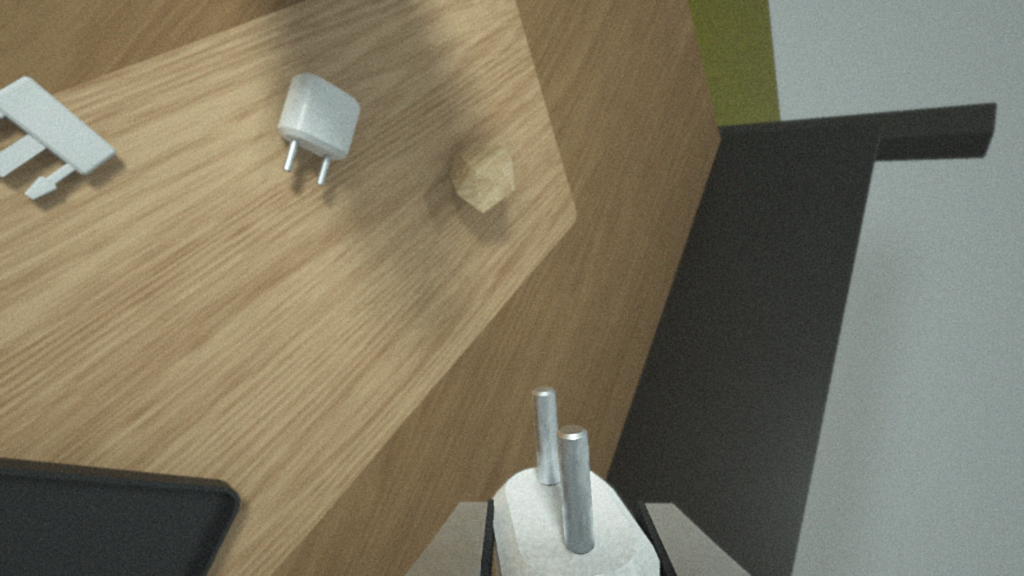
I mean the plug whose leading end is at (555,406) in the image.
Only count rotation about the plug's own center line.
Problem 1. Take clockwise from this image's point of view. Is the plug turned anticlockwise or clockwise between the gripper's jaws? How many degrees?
anticlockwise, 9°

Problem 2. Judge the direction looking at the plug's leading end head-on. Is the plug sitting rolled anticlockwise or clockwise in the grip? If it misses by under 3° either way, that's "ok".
anticlockwise

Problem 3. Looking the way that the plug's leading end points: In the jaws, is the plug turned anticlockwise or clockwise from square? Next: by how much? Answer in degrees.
clockwise, 9°

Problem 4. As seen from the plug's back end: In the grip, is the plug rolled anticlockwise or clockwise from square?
clockwise
